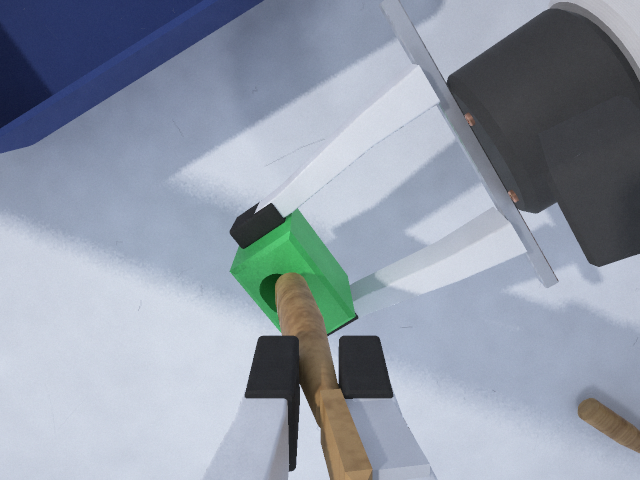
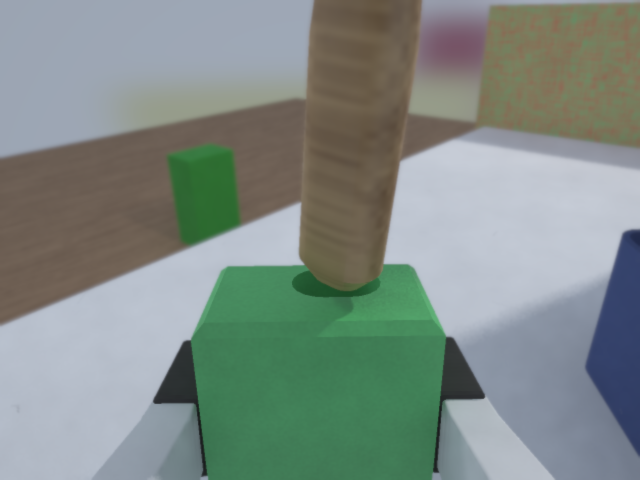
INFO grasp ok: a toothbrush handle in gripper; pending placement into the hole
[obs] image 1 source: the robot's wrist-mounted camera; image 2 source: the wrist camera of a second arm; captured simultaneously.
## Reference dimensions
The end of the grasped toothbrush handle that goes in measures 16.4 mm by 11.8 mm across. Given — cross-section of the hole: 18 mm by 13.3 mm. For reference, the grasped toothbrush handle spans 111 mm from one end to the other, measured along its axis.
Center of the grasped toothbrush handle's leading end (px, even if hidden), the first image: (290, 291)
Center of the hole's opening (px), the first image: (280, 294)
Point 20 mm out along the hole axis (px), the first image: (277, 321)
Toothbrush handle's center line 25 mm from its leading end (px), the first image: (297, 313)
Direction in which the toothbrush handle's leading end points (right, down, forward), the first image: [-0.15, -0.17, 0.97]
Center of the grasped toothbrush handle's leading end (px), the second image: (338, 276)
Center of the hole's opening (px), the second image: (336, 281)
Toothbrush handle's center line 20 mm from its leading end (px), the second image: (348, 181)
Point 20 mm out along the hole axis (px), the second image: (336, 185)
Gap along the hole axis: 3.4 mm
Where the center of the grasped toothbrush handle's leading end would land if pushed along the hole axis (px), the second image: (338, 292)
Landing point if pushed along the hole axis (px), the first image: (290, 287)
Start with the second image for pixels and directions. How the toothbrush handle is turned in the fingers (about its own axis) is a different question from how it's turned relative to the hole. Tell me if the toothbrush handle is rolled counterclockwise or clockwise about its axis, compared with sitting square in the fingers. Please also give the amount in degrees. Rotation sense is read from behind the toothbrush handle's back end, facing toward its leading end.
Counterclockwise, 0.8°
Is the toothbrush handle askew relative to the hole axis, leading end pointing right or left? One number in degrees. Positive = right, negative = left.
-4.6
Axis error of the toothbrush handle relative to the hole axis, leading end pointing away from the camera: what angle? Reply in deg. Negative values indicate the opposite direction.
+11.4
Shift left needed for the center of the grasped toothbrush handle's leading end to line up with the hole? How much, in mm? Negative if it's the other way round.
+0.5
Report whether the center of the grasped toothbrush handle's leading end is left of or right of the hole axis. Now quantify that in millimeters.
Right, 0.5 mm
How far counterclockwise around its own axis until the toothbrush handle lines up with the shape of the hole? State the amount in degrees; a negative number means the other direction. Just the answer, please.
+34.7
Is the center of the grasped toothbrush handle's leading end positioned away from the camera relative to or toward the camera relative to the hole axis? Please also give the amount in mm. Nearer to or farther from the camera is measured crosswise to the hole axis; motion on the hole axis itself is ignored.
Toward, 4.8 mm
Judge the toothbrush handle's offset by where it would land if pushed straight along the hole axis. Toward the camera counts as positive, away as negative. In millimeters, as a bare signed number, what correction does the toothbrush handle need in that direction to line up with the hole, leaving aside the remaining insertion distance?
-4.8
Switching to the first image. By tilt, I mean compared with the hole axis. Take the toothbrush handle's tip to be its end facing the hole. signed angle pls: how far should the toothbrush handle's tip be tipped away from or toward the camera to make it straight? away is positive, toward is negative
-10.7°
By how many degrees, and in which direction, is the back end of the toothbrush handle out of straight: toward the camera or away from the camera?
10.7°, toward the camera
